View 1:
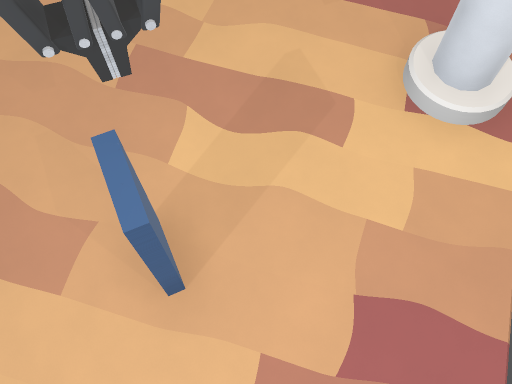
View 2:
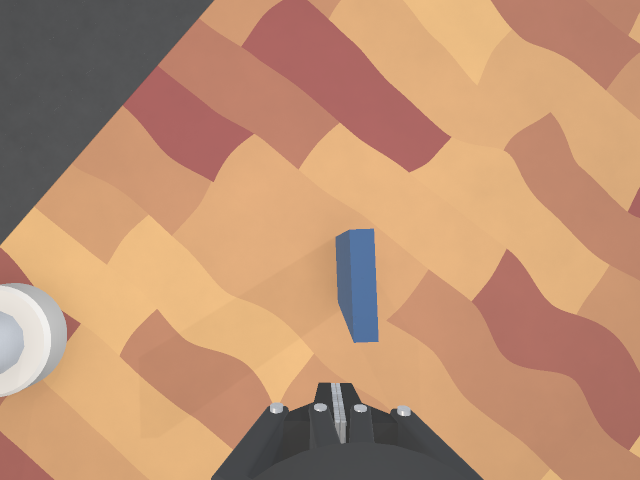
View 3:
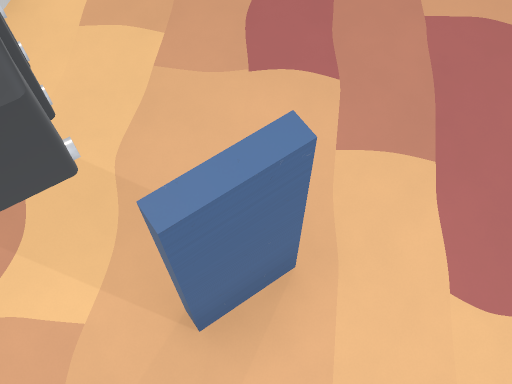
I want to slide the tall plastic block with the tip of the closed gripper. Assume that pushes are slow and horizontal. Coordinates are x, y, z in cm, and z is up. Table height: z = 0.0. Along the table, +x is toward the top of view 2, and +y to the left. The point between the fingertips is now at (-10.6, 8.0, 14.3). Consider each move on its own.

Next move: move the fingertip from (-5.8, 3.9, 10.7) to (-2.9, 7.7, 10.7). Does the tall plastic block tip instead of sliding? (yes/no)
yes

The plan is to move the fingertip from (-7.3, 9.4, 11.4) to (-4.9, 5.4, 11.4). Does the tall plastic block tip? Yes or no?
Yes

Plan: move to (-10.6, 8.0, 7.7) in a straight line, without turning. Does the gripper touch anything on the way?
No.

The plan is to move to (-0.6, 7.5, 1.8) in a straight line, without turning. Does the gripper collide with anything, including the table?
Yes.
